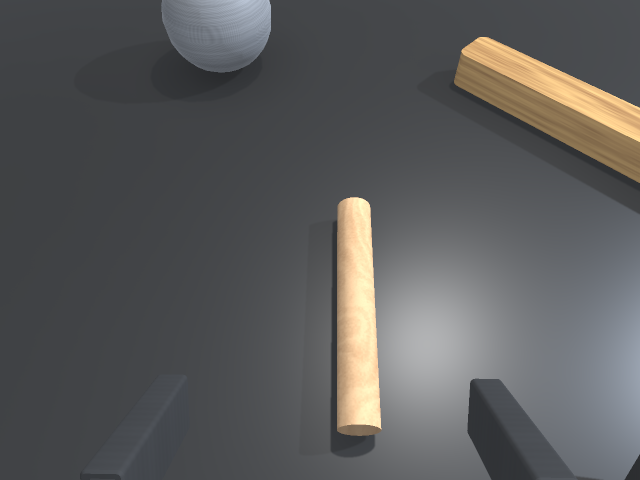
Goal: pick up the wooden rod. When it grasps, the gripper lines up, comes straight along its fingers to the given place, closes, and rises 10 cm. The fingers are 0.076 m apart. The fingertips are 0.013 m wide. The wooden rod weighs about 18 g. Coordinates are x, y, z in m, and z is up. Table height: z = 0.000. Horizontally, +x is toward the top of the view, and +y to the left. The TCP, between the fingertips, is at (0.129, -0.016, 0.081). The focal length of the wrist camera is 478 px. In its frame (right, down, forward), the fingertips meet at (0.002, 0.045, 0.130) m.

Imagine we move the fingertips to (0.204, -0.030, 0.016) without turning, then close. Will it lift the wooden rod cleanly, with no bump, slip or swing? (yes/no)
yes

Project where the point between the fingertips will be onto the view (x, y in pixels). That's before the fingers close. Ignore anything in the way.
(356, 283)

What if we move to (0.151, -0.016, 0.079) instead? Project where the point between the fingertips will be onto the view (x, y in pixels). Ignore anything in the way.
(327, 331)

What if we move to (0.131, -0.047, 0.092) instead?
(448, 381)

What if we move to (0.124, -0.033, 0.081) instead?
(391, 423)

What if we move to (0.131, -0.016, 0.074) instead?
(327, 404)

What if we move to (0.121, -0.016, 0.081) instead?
(328, 435)

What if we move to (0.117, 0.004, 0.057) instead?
(260, 468)

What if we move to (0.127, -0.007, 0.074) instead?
(295, 419)
